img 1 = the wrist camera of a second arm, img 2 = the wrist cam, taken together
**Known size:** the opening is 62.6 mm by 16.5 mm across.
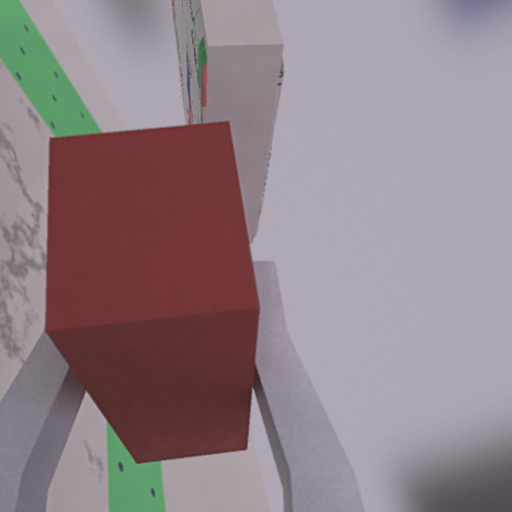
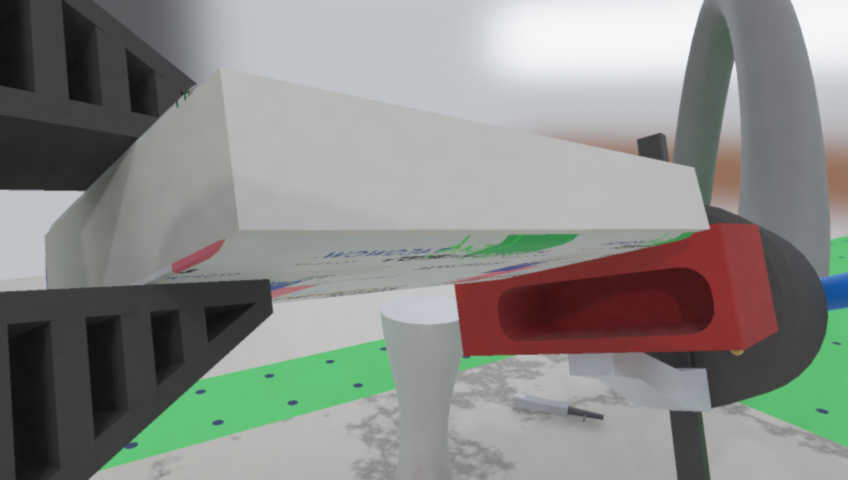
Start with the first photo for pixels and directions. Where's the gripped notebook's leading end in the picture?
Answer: [234, 167]
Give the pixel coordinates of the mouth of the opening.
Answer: [152, 247]
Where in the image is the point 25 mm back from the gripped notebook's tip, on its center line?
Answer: [221, 90]
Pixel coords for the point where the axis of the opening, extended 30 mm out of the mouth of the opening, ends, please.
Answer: [144, 145]
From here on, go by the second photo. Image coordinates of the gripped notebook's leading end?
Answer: [575, 231]
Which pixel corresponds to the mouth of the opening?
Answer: [591, 308]
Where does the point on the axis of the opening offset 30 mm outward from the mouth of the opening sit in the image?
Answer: [532, 320]
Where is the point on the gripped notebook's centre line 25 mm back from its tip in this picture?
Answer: [517, 231]
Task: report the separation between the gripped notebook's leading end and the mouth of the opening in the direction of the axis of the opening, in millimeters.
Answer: 14.8
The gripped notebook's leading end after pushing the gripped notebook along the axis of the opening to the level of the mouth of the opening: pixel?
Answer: [601, 231]
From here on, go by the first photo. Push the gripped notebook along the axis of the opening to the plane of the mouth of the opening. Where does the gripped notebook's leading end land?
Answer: [243, 221]
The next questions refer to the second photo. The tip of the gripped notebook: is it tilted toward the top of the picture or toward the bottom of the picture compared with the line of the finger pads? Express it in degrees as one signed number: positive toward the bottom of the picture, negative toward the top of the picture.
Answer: 0
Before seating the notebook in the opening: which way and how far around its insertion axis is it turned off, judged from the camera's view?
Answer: counterclockwise 4°
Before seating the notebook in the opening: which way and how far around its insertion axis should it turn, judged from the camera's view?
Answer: clockwise 4°
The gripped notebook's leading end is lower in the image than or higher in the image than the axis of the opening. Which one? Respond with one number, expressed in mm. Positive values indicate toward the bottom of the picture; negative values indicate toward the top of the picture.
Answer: -20.4
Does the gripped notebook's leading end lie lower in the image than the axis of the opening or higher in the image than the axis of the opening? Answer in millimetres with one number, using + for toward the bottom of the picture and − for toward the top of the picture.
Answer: -20.4
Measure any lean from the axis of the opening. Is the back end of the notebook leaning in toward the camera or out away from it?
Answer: away
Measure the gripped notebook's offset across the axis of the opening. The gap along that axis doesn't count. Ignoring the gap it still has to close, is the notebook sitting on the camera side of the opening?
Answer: Yes
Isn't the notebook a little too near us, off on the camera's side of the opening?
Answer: Yes
